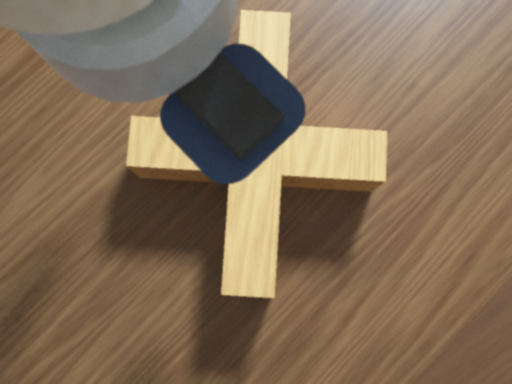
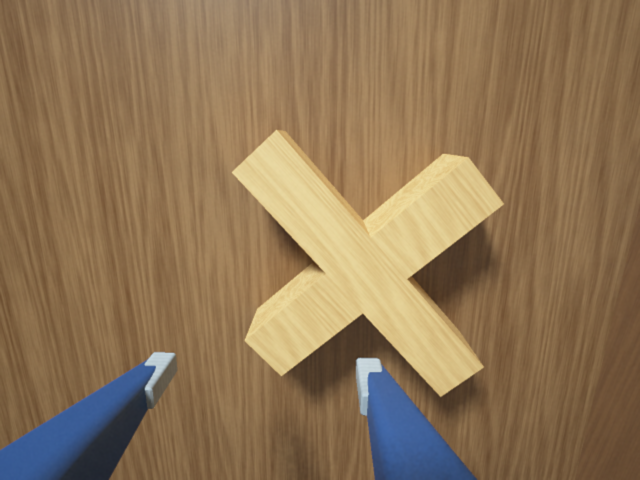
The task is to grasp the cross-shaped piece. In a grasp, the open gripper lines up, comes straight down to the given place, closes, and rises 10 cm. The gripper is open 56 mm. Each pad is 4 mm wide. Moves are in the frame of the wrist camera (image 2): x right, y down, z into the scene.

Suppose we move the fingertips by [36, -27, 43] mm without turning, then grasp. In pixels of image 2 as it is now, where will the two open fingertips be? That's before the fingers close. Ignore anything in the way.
[299, 265] and [430, 269]

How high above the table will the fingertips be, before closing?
17 mm

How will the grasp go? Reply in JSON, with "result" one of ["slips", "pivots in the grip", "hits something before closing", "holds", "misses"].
{"result": "holds"}

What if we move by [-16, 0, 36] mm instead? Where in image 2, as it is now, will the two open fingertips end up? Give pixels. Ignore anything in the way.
[171, 333] and [307, 336]

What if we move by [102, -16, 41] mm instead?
[454, 292] and [587, 295]

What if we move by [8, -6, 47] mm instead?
[237, 314] and [364, 317]

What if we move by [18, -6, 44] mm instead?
[258, 315] and [388, 318]

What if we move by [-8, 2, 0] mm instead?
[153, 368] and [331, 373]

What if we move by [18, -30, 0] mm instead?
[233, 267] and [412, 272]
